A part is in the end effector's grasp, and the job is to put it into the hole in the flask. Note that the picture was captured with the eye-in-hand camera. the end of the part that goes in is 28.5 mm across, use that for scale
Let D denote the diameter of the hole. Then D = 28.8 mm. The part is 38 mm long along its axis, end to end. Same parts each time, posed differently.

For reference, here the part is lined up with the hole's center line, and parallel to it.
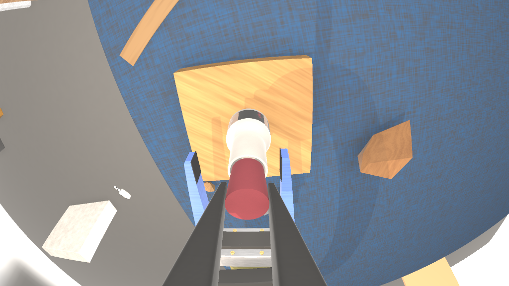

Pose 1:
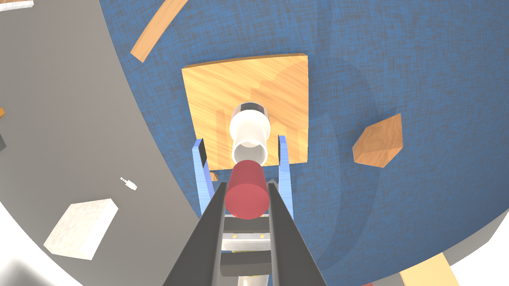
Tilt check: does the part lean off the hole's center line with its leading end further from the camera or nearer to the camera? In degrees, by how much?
further, 8°
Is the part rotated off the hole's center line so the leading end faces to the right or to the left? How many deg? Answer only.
0°
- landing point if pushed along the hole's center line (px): [248, 157]
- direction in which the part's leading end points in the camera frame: [0.00, -0.38, 0.93]

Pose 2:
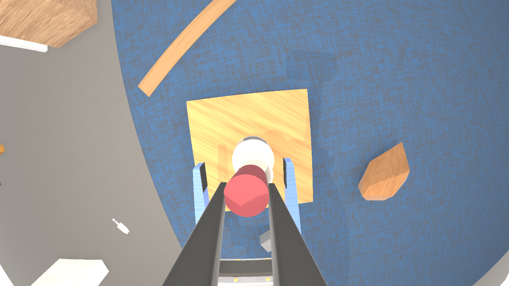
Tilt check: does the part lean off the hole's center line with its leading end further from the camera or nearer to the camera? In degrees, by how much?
further, 3°
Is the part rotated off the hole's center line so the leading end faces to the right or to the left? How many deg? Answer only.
right, 5°
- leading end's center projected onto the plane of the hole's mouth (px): [250, 177]
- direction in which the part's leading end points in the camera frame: [0.08, -0.12, 0.99]

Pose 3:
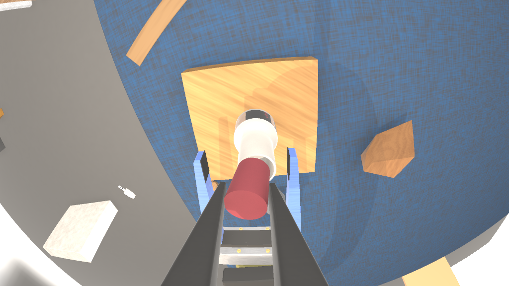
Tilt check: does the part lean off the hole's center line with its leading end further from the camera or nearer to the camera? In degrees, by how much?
nearer, 3°
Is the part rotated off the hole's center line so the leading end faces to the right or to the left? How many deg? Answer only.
right, 9°
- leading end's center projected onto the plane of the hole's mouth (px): [253, 167]
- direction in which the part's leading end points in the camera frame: [0.16, -0.54, 0.83]

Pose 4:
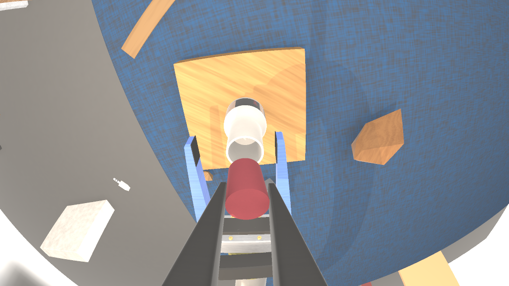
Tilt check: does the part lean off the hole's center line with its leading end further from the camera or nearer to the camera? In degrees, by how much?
0°
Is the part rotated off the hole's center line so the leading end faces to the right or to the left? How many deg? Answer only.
left, 3°
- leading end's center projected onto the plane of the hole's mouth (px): [244, 159]
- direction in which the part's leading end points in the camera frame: [-0.08, -0.50, 0.86]

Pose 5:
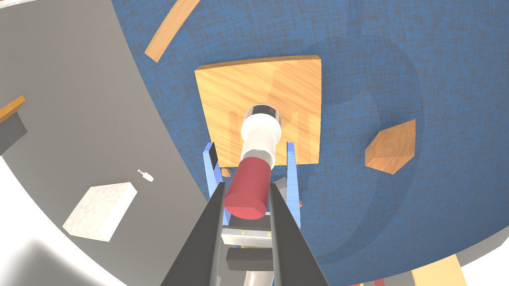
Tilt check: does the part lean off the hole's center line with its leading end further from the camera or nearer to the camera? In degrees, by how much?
nearer, 5°
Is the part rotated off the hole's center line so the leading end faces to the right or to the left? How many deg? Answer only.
right, 6°
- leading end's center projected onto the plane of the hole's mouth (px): [257, 149]
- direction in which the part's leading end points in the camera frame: [0.20, -0.61, 0.77]

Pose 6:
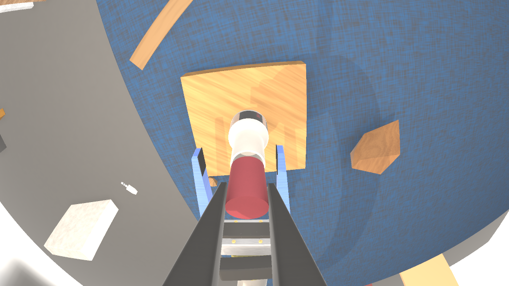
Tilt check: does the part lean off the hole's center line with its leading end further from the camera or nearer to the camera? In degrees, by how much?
nearer, 12°
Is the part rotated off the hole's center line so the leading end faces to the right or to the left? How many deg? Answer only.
0°
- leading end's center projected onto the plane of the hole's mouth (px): [248, 151]
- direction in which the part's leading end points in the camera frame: [0.00, -0.66, 0.75]

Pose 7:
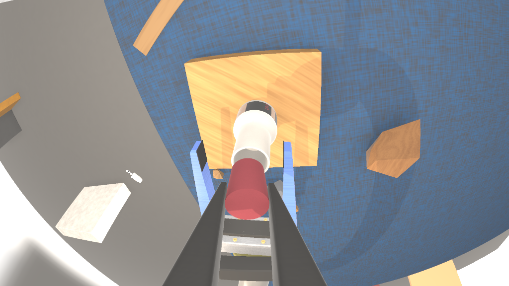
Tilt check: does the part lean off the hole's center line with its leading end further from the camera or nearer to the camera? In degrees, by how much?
further, 4°
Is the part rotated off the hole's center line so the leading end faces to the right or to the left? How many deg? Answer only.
left, 5°
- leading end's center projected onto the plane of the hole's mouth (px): [248, 164]
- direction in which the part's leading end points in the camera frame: [0.00, -0.50, 0.87]
